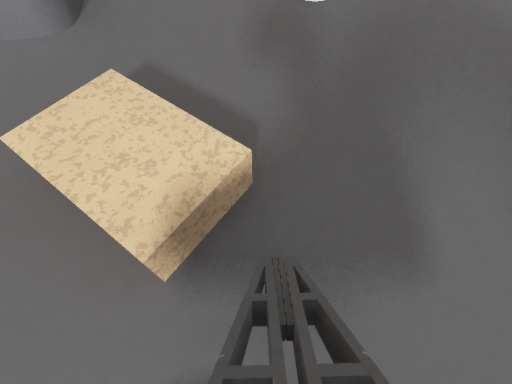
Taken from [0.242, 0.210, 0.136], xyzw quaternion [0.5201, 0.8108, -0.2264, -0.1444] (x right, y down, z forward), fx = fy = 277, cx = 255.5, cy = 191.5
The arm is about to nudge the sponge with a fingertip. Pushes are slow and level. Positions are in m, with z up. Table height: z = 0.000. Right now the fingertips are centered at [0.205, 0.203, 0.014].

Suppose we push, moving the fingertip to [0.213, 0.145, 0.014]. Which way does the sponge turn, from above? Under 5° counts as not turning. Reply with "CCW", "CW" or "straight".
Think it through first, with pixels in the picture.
The push goes from [277, 263] to [157, 229].
In the picture, it goes mostly left.
The center of mass is at [134, 162].
The push's line passes below the center of mass.
Pushing left, below the center of mass, turns it clockwise.
Answer: CW

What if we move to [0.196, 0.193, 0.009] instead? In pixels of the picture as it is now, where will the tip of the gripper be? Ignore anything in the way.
[263, 239]

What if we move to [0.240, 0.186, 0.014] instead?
[204, 324]

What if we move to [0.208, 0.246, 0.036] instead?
[394, 303]

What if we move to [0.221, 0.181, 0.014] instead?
[216, 276]
